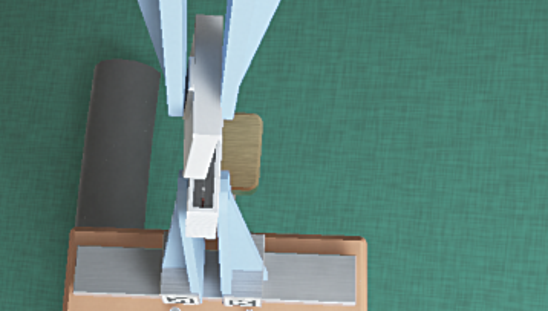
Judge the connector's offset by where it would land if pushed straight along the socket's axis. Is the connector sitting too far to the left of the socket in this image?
Yes
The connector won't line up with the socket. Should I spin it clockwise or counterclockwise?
Spin it 2° clockwise.
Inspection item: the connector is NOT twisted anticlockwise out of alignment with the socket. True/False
False
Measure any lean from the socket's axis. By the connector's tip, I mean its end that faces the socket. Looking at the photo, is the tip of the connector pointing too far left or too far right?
It's pointing too far left.
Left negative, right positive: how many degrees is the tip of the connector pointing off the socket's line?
-5°
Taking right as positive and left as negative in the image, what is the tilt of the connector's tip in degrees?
-5°
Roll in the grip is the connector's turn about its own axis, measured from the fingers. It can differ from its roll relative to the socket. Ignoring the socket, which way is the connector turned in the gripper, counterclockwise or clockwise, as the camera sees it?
It's turned counterclockwise in the gripper.
